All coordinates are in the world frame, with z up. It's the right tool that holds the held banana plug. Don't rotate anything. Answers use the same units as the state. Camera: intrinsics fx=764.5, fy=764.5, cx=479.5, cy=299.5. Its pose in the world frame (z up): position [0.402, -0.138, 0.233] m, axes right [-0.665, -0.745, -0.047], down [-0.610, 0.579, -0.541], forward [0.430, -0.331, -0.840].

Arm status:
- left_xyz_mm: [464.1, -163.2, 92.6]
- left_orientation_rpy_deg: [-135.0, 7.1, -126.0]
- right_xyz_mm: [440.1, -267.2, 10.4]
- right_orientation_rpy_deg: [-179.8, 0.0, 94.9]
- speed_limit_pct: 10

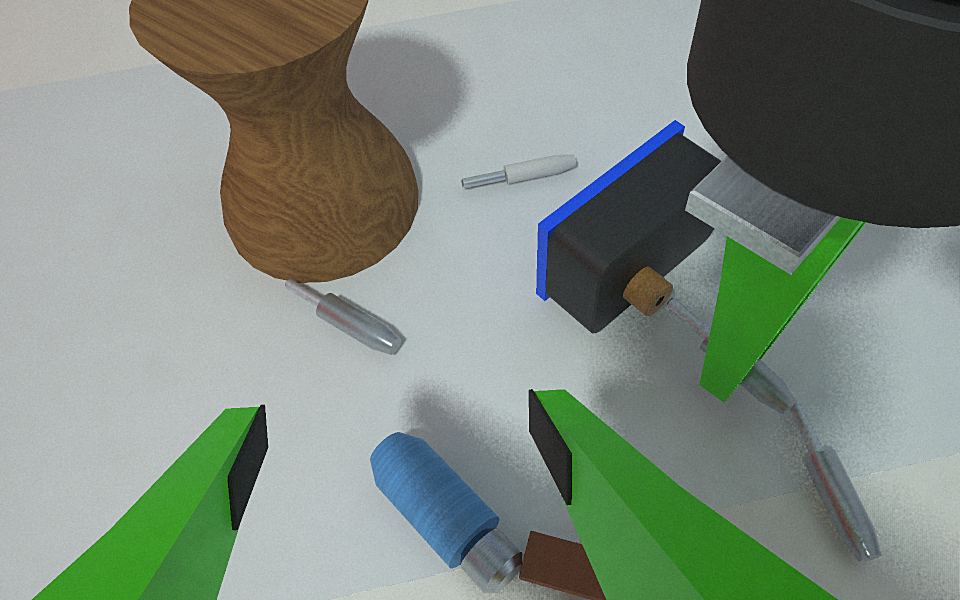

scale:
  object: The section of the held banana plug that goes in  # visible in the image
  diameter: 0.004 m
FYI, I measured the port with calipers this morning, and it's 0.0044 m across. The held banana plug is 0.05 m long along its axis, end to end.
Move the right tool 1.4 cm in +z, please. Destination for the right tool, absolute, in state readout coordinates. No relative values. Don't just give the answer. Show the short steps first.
Now at [440.1, -267.2, 10.4]
Move by [0.0, 0.0, 14.0]
x: 440.1 + 0.0 = 440.1
y: -267.2 + 0.0 = -267.2
z: 10.4 + 14.0 = 24.4
Final answer: [440.1, -267.2, 24.4]
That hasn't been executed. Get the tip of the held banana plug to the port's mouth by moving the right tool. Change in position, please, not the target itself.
[3.2, 0.8, -2.5]
